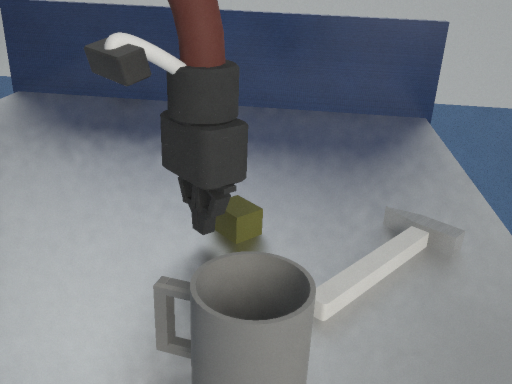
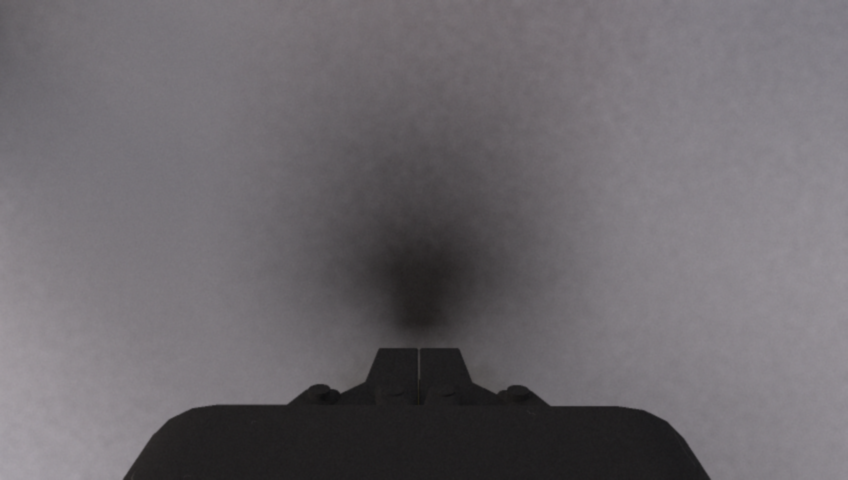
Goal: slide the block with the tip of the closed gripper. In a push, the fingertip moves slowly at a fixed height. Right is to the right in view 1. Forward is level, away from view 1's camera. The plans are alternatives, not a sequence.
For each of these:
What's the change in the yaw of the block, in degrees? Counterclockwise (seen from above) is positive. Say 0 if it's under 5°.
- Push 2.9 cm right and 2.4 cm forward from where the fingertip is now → 0
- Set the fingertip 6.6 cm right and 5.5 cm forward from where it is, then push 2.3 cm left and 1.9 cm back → 0
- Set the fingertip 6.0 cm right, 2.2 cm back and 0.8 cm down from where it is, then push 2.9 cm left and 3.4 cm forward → -21
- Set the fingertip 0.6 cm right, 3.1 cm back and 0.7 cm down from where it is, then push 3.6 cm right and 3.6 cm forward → 20
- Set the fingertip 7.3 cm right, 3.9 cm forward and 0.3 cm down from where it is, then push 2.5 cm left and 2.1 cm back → -20
